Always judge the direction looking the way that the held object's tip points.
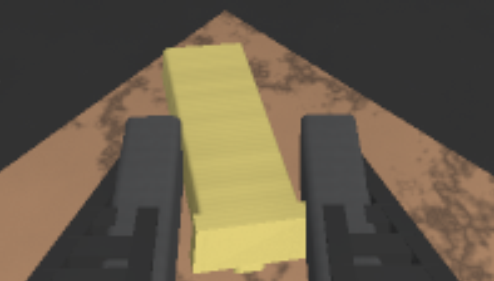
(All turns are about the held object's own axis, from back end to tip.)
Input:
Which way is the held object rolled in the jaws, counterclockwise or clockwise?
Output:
clockwise
